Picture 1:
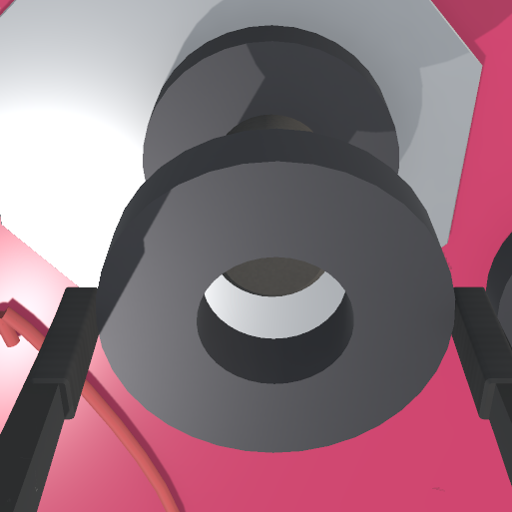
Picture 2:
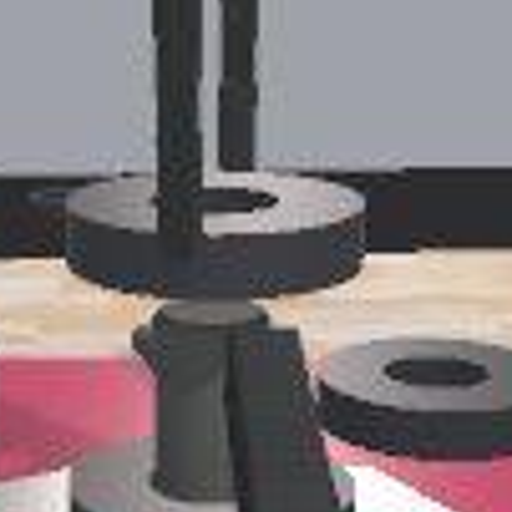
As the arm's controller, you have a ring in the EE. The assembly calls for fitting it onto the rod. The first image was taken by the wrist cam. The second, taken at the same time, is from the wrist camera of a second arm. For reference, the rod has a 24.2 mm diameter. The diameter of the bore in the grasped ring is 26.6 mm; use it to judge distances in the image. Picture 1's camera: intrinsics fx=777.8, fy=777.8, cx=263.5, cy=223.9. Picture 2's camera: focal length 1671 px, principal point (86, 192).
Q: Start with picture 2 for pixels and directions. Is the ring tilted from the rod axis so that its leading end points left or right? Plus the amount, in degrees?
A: 0.0 deg

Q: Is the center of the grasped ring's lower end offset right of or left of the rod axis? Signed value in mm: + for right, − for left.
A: +0.4

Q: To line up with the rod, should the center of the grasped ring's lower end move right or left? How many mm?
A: left, 0.4 mm

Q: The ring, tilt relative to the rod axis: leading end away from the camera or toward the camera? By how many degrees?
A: 0.0 deg

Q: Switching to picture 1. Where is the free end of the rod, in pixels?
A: (272, 250)

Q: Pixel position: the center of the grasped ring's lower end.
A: (274, 281)

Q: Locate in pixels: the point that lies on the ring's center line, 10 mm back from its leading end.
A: (275, 313)

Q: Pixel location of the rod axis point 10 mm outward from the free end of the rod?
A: (273, 279)

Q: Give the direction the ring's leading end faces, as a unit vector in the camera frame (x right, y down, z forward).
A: [0.00, -0.50, 0.87]

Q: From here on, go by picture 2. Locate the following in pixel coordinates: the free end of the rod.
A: (211, 309)

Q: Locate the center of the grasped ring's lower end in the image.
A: (213, 261)

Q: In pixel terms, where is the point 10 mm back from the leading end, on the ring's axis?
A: (214, 213)

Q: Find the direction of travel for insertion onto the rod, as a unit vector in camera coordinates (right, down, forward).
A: [0.01, 0.98, 0.21]

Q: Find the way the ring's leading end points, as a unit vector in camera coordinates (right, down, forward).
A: [0.01, 0.98, 0.21]

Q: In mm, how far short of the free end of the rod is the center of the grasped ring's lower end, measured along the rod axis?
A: 10.0 mm

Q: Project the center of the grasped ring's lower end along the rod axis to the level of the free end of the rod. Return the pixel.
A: (213, 308)

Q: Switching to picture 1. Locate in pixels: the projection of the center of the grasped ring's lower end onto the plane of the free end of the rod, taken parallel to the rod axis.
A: (273, 252)
